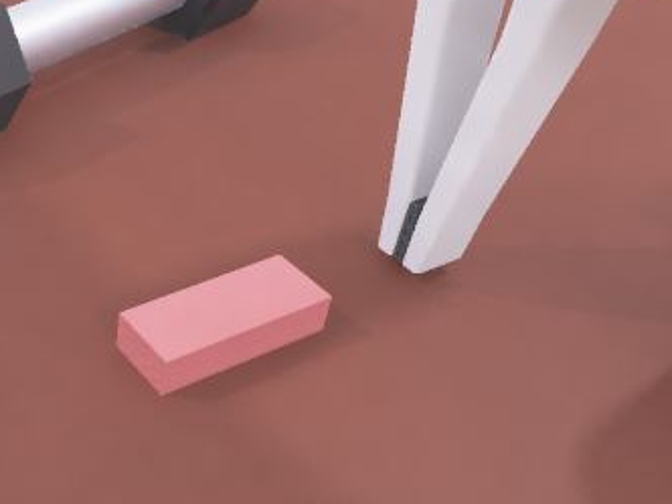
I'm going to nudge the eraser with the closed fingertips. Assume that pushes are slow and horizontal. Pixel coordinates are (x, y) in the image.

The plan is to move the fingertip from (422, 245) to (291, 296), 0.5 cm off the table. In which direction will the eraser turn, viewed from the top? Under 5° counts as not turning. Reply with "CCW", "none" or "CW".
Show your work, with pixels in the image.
In the image, it goes mostly left.
The center of mass is at (223, 321).
The push's line passes through the center of mass.
Pushing left, through the center of mass, slides it with almost no turn.
Answer: none
